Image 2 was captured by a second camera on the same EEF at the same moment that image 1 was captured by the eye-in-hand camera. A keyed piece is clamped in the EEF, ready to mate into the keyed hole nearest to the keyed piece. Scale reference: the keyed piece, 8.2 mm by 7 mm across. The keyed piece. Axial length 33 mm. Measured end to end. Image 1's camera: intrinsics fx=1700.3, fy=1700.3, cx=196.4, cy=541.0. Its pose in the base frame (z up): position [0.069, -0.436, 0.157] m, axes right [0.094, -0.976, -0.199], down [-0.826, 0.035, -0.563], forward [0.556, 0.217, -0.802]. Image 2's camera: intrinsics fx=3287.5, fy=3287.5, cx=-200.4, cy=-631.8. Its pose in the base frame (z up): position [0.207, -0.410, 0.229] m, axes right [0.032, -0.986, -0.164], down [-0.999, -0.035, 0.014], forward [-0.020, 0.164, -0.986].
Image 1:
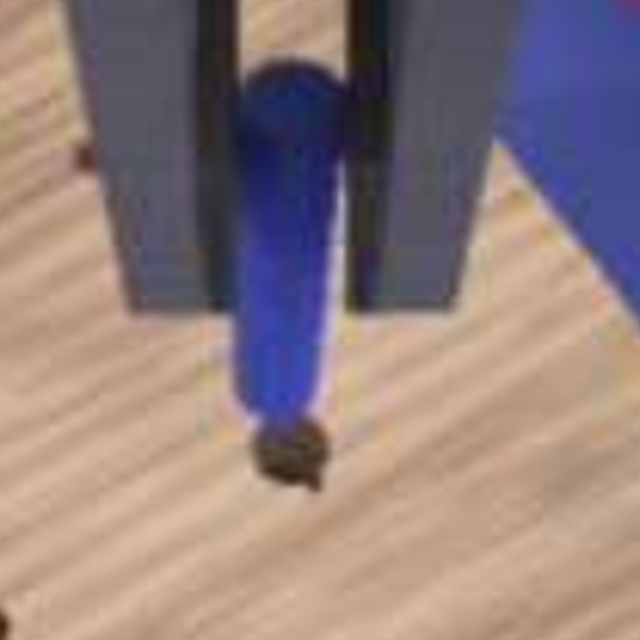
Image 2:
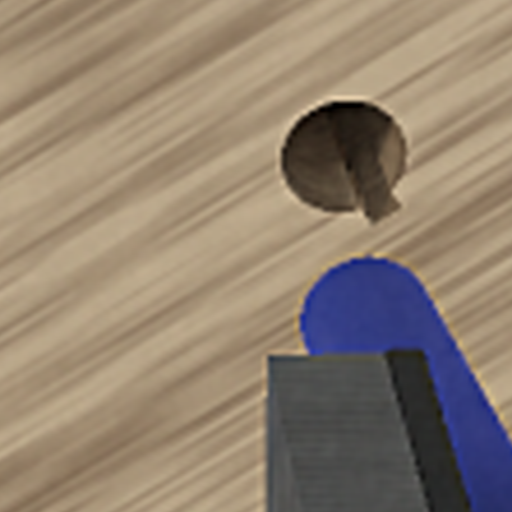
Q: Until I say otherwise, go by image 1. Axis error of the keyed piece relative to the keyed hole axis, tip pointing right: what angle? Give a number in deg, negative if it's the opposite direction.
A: -0.2

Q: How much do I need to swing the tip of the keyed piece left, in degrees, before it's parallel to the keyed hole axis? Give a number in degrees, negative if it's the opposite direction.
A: -0.2

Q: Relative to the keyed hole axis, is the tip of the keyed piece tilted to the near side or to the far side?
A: Near side

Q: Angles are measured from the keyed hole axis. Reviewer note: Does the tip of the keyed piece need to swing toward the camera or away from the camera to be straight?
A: The tip needs to swing 9.9° away from the camera.

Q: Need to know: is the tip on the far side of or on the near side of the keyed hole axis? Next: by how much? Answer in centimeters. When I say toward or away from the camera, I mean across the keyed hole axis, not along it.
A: 0.06 cm to the near side

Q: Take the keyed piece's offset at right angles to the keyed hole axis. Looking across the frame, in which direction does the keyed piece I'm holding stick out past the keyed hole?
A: To the left.

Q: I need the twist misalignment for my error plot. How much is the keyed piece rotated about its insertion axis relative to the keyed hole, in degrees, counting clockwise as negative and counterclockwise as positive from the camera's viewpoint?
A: -33.0°

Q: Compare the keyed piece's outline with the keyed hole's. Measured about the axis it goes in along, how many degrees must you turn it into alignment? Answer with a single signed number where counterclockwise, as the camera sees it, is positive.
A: +33.0 degrees

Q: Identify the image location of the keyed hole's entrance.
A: (290, 447)

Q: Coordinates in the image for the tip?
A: (274, 383)

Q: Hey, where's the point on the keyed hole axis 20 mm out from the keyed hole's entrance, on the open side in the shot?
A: (298, 353)

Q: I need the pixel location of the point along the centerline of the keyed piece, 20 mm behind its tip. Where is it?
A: (285, 223)

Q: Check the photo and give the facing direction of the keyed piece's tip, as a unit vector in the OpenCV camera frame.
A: [0.00, 0.47, 0.88]

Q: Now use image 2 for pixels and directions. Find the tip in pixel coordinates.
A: (365, 319)

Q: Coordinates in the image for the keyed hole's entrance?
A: (343, 156)

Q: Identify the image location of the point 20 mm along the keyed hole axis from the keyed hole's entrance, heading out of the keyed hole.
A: (417, 362)

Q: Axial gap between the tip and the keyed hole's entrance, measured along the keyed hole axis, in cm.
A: 1.53 cm

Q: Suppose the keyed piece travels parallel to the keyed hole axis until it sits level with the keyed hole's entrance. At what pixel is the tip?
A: (313, 165)

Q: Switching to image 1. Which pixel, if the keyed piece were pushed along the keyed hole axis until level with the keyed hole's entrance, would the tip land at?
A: (270, 452)
